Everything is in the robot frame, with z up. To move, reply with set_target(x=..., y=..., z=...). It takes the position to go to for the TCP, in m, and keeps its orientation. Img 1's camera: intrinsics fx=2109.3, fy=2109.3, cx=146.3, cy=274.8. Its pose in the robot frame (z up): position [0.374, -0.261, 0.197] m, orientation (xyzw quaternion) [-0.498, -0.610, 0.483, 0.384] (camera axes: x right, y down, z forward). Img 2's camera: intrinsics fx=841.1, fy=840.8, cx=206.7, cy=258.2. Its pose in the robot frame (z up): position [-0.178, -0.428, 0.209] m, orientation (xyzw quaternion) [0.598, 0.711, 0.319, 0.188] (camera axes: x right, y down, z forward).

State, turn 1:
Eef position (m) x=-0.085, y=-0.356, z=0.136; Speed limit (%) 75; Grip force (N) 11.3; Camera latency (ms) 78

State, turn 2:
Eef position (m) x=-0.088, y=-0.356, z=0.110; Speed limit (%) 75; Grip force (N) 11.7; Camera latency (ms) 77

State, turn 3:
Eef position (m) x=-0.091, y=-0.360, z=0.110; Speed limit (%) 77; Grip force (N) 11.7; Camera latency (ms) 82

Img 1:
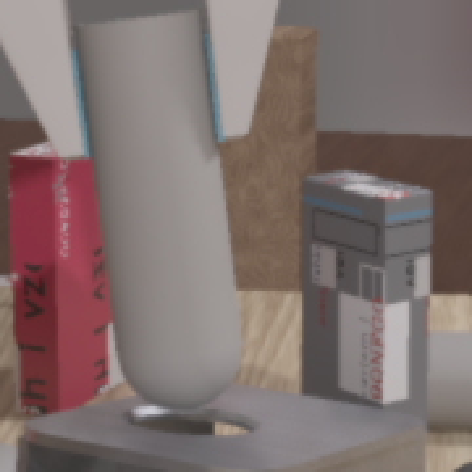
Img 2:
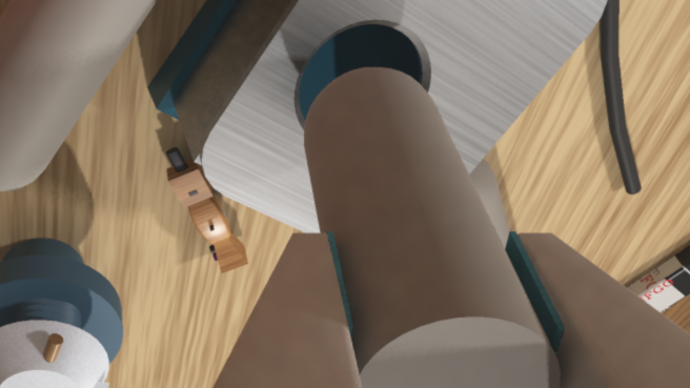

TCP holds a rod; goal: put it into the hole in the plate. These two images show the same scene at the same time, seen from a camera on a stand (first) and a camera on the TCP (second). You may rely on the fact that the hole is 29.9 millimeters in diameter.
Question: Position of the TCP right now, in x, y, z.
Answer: x=-0.091, y=-0.360, z=0.110
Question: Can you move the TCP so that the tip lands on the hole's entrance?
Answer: set_target(x=-0.093, y=-0.359, z=0.106)
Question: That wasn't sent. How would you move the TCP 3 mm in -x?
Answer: set_target(x=-0.094, y=-0.360, z=0.110)
